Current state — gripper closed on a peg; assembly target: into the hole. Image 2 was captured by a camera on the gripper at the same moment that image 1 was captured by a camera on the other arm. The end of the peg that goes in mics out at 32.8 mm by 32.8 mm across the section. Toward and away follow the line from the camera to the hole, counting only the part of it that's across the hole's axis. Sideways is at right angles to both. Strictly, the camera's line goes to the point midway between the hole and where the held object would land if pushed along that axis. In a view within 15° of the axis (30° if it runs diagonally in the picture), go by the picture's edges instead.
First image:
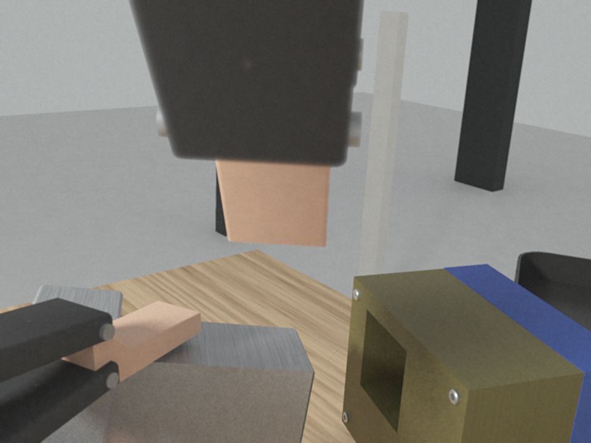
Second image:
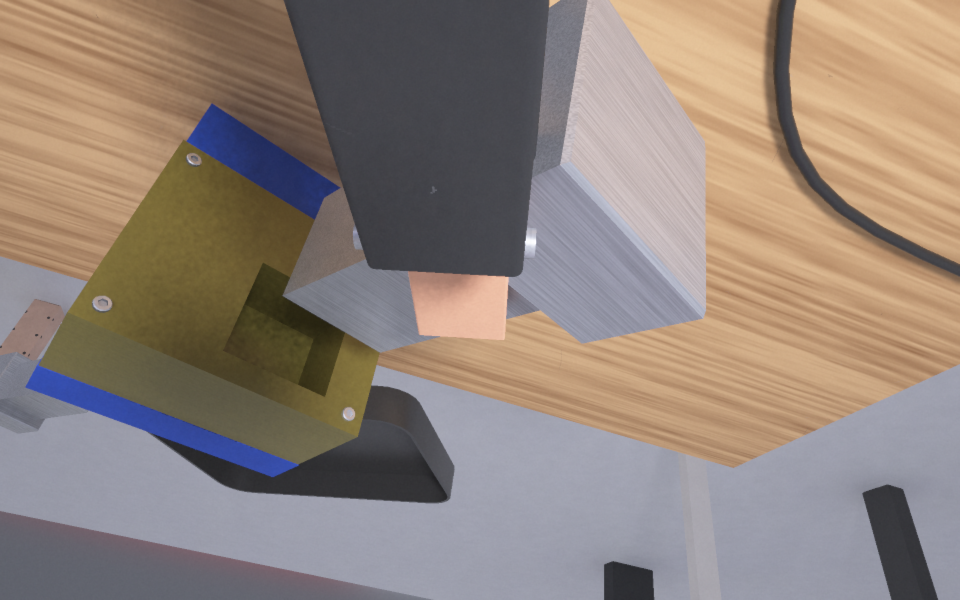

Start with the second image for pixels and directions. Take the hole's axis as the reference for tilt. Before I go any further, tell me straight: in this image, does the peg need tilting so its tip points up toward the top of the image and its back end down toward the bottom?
No
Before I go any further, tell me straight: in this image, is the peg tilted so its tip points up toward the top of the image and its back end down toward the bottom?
Yes
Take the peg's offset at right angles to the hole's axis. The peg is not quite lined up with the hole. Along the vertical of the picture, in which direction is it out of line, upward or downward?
Upward
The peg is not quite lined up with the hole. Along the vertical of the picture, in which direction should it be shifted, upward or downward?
Downward
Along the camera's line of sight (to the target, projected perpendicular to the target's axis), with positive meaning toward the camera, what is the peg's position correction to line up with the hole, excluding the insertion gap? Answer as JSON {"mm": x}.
{"mm": 3.7}
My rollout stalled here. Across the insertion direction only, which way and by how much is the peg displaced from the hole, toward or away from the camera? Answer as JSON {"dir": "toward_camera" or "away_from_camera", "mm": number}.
{"dir": "away_from_camera", "mm": 3.7}
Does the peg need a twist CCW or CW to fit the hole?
It needs a 2° twist CW.
